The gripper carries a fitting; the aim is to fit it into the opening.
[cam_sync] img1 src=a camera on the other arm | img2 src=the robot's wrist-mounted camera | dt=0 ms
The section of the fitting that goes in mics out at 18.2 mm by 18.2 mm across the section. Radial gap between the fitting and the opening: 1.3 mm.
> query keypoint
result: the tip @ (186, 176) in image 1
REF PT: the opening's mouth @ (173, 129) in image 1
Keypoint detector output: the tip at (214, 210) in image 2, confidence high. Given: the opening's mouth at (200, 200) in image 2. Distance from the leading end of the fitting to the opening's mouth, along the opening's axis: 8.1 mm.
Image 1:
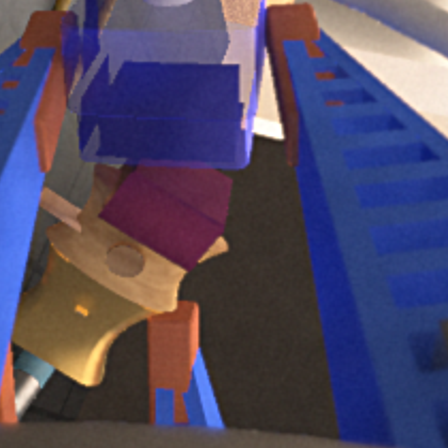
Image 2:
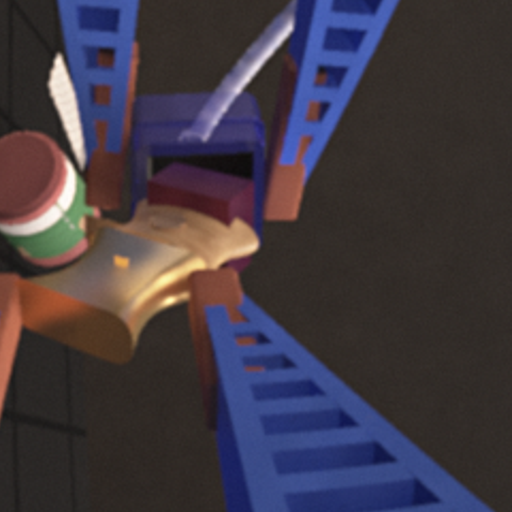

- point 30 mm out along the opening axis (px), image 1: (179, 269)
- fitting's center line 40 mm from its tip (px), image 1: (69, 318)
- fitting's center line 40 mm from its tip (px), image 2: (100, 298)
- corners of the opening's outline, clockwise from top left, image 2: (151, 159), (250, 154), (247, 238), (153, 243)
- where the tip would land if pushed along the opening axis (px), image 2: (211, 191)
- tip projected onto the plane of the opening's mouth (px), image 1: (185, 134)
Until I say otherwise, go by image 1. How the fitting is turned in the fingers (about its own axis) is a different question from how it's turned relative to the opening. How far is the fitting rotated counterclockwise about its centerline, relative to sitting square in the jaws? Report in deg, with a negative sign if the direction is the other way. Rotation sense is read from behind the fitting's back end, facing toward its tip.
-1
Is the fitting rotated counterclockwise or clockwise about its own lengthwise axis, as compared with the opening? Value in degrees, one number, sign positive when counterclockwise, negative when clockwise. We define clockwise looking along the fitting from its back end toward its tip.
0
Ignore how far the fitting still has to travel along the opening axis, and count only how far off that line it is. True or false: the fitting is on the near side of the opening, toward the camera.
True
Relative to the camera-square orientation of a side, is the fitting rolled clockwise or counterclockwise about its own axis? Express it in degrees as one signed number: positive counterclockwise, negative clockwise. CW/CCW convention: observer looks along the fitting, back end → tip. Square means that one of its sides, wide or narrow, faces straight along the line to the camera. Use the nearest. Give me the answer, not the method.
-10
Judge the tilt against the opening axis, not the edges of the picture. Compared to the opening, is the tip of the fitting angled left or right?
Right.
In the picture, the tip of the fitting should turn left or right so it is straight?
left
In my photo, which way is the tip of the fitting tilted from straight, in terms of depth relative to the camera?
Toward the camera
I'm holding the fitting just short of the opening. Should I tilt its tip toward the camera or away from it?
Away from the camera.
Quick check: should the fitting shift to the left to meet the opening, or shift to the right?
It should shift to the left.
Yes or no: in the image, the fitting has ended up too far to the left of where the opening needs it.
No
